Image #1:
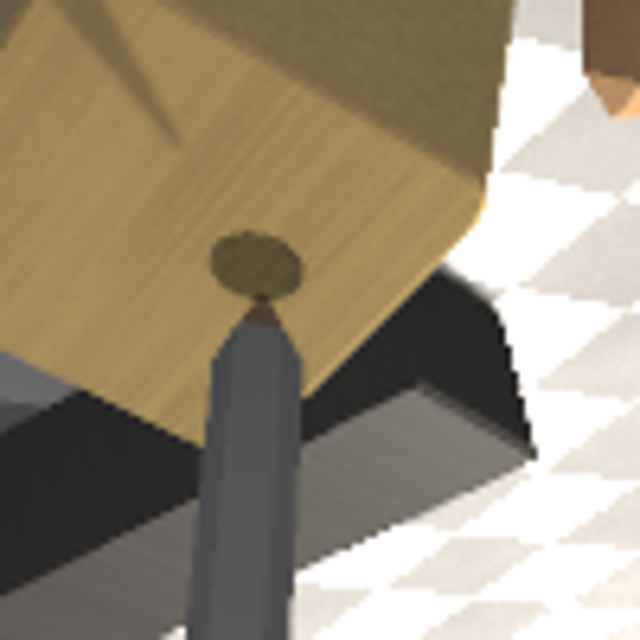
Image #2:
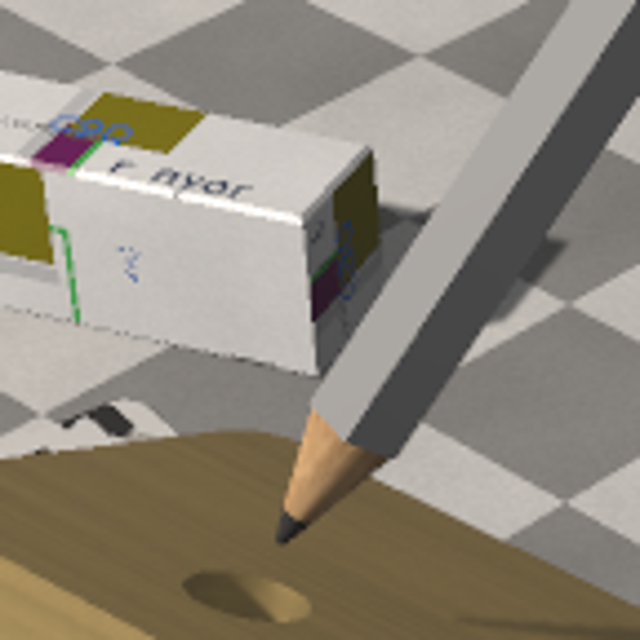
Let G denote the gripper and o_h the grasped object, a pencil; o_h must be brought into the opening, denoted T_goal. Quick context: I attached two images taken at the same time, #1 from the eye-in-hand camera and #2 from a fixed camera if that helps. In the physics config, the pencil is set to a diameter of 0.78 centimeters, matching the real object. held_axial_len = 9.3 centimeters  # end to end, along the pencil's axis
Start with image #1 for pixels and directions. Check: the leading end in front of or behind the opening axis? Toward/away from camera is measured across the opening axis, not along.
in front
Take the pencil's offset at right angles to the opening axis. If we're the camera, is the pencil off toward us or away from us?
toward us
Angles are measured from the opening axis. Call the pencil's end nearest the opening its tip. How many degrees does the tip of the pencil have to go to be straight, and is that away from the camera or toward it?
20°, toward the camera
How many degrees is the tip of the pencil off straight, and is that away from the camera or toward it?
20°, away from the camera
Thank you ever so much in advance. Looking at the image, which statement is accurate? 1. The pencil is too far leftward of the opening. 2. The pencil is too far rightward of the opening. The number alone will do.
2
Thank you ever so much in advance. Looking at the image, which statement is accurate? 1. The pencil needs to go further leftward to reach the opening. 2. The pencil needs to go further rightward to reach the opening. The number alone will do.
1
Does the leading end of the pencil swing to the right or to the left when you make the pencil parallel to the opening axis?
right
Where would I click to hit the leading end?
(263, 298)
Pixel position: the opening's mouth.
(256, 266)
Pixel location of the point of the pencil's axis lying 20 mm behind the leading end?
(254, 419)
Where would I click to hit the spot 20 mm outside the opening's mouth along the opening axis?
(220, 443)
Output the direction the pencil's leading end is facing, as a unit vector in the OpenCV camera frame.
[0.04, -0.70, 0.72]
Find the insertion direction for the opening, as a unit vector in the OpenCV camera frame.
[0.15, -0.89, 0.44]
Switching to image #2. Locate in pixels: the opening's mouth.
(247, 596)
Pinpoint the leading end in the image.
(280, 541)
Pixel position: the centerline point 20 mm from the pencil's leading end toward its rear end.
(431, 312)
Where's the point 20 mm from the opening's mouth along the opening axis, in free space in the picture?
(310, 318)
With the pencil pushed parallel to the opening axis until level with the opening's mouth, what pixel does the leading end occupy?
(264, 608)
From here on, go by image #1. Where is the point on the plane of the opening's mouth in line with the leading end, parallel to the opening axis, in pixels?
(271, 256)
